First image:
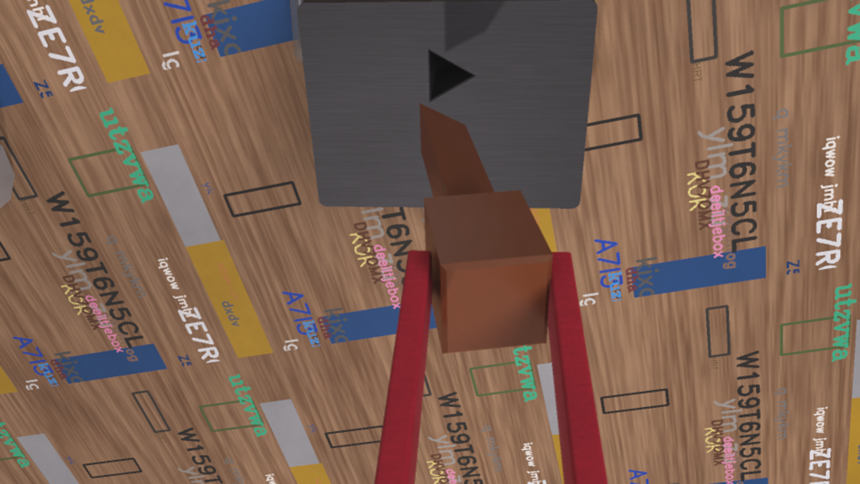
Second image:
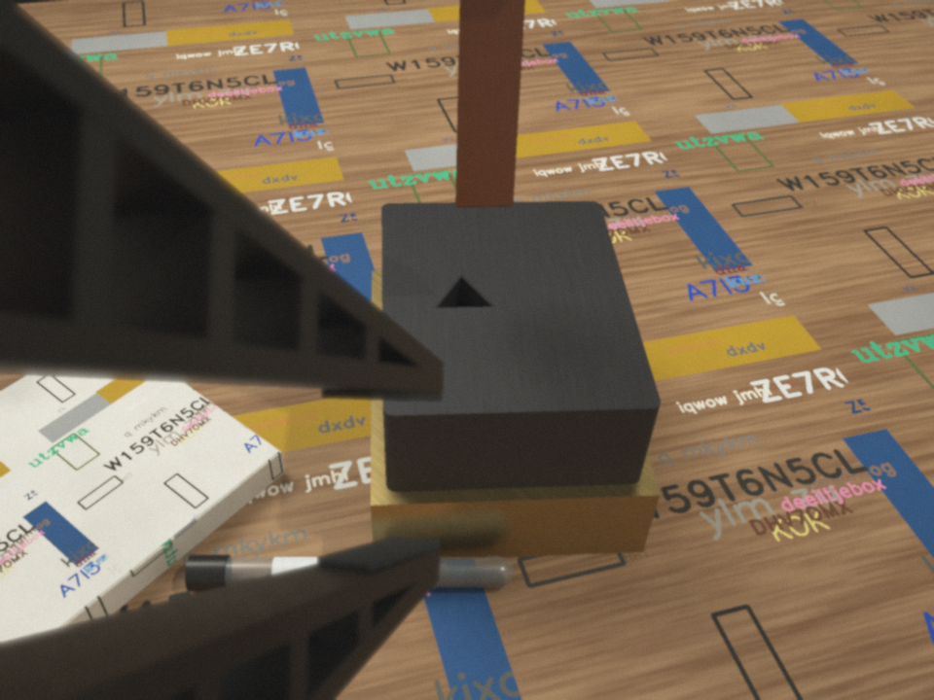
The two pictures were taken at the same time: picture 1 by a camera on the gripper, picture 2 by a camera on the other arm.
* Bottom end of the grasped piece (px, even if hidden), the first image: (435, 126)
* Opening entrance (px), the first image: (444, 76)
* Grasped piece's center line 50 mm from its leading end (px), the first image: (461, 204)
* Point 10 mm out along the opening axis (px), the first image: (443, 85)
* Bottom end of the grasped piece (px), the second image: (482, 201)
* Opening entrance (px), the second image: (463, 295)
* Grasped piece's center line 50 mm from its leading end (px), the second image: (490, 10)
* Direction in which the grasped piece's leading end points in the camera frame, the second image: [-0.02, 0.83, 0.55]
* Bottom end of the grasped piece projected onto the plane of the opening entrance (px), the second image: (477, 298)
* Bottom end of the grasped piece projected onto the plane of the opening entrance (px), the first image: (441, 87)
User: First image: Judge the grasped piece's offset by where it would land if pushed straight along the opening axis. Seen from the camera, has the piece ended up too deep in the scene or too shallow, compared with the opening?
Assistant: Too deep
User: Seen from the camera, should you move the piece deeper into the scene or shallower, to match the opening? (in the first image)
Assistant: Shallower
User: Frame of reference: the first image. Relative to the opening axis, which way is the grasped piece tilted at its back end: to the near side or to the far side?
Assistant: Near side
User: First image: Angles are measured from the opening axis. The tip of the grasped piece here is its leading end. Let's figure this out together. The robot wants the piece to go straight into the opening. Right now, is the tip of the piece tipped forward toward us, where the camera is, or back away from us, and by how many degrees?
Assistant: Back away from us, 2 degrees.
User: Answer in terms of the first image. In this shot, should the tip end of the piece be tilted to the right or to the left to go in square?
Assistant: It should be tilted to the right.
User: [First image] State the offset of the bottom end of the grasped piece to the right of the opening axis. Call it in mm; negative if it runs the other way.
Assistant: -0.6
